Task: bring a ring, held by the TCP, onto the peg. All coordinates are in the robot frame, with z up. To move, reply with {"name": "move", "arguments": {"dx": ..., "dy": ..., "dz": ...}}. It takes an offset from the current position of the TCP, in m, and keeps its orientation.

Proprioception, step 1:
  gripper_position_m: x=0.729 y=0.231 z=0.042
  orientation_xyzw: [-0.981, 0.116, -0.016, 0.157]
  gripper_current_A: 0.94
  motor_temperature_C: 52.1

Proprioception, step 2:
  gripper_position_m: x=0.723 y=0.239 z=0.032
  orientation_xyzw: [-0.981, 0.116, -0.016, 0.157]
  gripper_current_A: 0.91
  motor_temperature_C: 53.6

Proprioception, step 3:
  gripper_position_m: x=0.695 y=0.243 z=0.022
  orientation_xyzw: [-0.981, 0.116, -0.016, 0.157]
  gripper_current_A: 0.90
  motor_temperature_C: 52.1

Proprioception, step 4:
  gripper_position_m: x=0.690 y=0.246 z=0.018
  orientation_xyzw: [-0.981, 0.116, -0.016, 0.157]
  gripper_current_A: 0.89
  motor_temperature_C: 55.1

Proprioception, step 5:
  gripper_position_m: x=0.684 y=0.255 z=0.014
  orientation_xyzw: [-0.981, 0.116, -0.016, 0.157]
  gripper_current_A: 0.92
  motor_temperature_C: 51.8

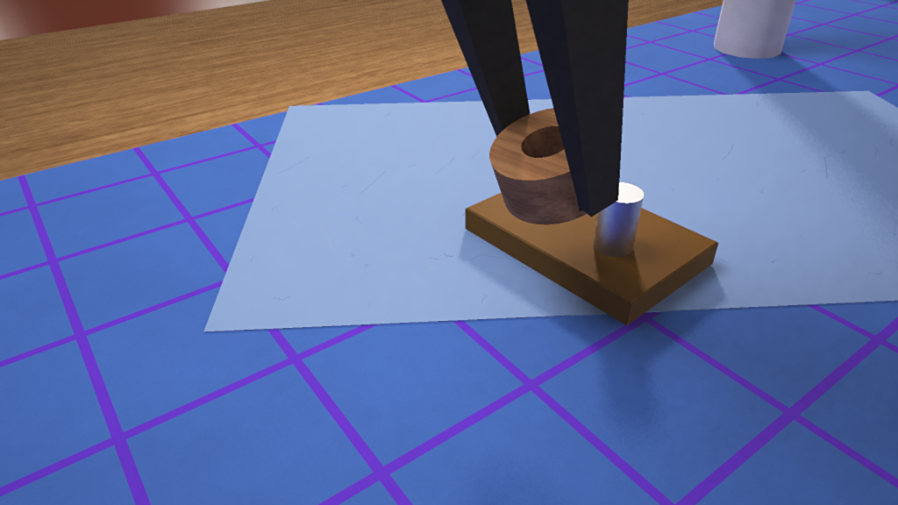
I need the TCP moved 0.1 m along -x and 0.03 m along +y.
{"name": "move", "arguments": {"dx": -0.100, "dy": 0.030, "dz": 0.000}}
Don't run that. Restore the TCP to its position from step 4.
{"name": "move", "arguments": {"dx": 0.006, "dy": -0.009, "dz": 0.004}}
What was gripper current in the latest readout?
0.92 A
